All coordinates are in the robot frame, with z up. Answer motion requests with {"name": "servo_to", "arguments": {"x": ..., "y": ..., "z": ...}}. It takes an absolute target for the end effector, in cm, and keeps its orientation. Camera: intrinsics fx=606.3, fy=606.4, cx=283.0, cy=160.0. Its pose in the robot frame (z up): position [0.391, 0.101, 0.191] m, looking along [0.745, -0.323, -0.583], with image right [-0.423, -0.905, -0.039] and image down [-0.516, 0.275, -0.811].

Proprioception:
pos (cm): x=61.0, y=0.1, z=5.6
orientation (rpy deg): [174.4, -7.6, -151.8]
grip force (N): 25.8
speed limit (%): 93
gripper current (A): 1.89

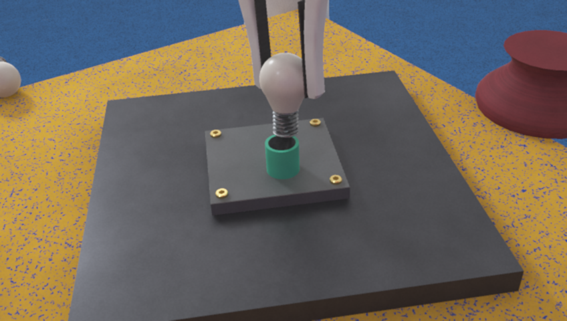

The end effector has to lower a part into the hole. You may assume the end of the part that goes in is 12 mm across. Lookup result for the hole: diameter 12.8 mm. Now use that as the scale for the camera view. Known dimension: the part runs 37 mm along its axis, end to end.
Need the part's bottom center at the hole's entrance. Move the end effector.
{"name": "servo_to", "arguments": {"x": 60.8, "y": 0.4, "z": 5.2}}
